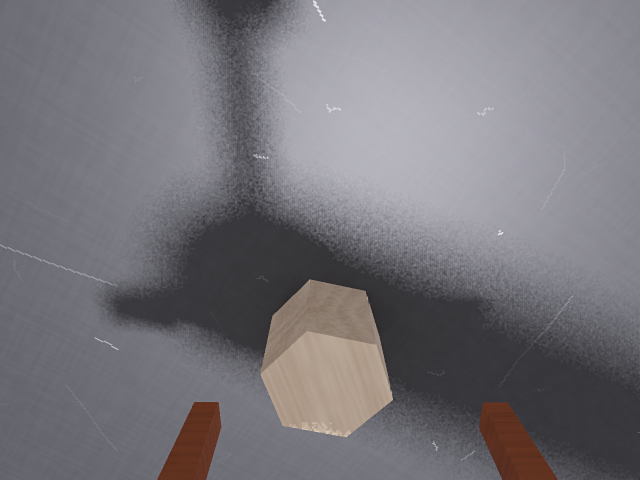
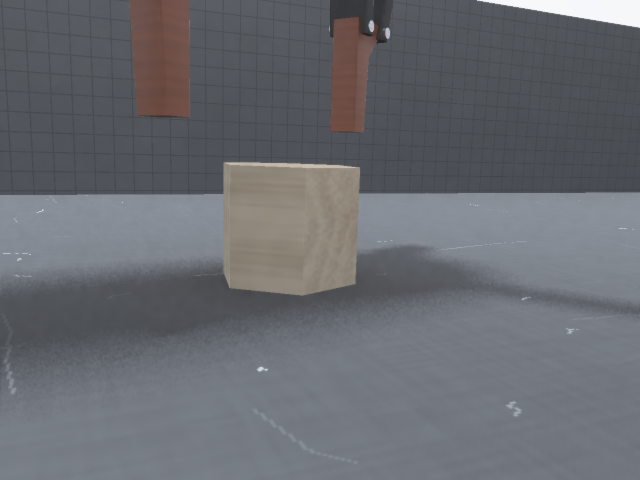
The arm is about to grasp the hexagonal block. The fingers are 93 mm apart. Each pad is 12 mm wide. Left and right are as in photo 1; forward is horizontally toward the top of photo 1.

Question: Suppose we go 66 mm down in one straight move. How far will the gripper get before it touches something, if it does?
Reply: About 57 mm
